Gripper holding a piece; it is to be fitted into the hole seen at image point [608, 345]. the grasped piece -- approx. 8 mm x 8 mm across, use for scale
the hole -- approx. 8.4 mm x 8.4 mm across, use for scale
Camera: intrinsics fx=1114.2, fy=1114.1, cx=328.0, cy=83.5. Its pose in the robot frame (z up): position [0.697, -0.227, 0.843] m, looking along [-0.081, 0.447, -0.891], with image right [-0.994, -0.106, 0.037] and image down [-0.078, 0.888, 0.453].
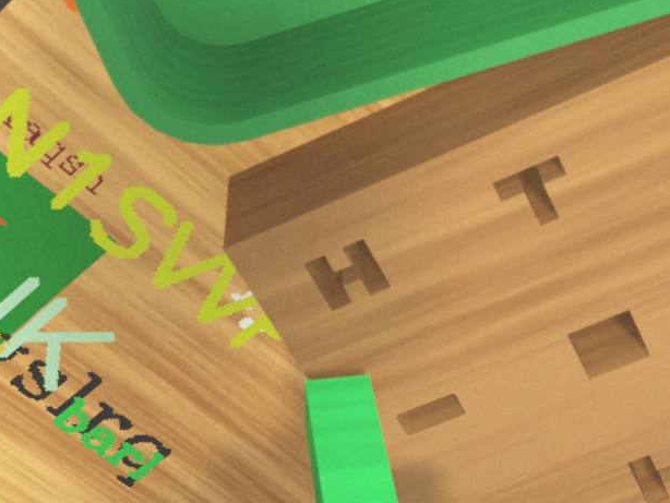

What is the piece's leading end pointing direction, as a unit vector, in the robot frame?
[0.10, -0.05, -0.99]

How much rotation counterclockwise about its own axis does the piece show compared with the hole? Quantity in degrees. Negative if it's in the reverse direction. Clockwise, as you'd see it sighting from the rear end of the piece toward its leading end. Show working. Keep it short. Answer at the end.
Across its leading end, its midline runs from (304, 404) to (368, 398)
Matched to the hole, that would run from (308, 413) to (365, 388)
So it's rolled about 26° clockwise
So: -26

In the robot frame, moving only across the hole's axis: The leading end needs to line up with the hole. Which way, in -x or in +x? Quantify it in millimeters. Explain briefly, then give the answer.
Move right ≈ 35.1 mm, along [-0.94, -0.33, 0.00]
Move away from the camera ≈ 3.5 mm, along [-0.33, 0.94, 0.00]
x: 35.1 × -0.94 + 3.5 × -0.33 = -34.1 mm
So: -x, 34.1 mm

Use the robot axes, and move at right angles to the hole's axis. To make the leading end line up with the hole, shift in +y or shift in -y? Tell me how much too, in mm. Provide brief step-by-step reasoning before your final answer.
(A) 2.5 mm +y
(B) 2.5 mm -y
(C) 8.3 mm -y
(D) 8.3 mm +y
Move right ≈ 35.1 mm, along [-0.94, -0.33, 0.00]
Move away from the camera ≈ 3.5 mm, along [-0.33, 0.94, 0.00]
y: 35.1 × -0.33 + 3.5 × 0.94 = -8.3 mm
So: C

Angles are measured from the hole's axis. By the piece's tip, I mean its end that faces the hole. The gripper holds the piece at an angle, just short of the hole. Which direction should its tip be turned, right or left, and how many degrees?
Right, 4 degrees

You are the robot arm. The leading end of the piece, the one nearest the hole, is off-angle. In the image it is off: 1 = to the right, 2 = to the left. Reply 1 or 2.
2

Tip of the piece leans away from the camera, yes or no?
No

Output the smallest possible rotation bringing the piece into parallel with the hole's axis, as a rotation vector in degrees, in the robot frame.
[3, 6, 0]

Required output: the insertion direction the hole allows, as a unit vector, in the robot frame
[0.00, 0.00, -1.00]

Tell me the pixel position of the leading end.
(336, 401)

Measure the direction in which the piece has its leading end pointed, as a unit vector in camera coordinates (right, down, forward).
[-0.13, -0.50, 0.85]

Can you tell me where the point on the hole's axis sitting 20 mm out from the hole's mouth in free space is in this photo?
(655, 463)

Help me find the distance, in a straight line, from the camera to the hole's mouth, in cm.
15.0 cm

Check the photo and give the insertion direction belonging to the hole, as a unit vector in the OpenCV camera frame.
[-0.04, -0.45, 0.89]

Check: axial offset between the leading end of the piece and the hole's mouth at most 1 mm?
no

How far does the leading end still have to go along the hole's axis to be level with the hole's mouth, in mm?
4.0 mm

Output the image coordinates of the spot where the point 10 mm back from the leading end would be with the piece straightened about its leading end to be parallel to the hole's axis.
(340, 461)

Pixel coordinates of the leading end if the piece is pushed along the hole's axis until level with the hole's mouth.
(335, 379)
